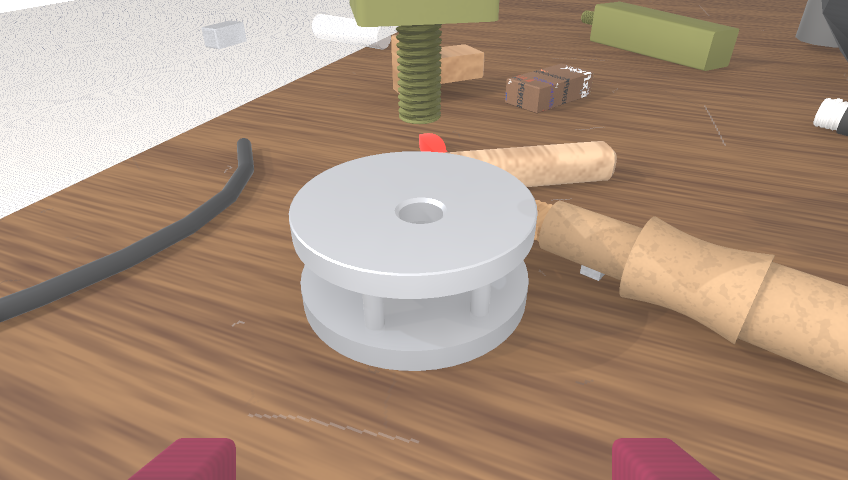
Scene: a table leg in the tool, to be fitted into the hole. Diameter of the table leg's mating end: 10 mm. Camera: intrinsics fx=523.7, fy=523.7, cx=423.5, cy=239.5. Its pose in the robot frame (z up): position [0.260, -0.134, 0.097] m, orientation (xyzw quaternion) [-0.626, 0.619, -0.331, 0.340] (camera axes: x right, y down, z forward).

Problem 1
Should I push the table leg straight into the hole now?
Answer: Yes. It's lined up and straight, so guide it straight in.
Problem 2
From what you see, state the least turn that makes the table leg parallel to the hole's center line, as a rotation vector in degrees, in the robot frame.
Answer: [0, 0, 0]
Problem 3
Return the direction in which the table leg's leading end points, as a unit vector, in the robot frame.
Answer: [0.00, 0.00, -1.00]
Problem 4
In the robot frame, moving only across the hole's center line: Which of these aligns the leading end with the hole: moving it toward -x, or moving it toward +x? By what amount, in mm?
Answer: 0.0 mm
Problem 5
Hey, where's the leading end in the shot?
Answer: [419, 117]
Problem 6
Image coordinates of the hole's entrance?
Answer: [420, 210]
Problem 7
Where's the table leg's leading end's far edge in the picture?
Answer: [419, 109]
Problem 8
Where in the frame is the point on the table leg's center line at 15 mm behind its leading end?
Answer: [419, 49]
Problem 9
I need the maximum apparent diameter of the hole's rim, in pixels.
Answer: 45
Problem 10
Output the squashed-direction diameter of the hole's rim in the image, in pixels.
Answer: 22
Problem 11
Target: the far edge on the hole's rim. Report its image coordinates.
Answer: [420, 199]
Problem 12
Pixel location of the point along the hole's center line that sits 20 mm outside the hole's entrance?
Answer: [420, 136]
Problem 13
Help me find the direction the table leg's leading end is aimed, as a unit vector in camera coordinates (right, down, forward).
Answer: [0.01, 0.83, 0.55]
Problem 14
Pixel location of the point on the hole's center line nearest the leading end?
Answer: [419, 117]
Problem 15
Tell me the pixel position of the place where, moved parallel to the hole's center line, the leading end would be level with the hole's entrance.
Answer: [420, 210]
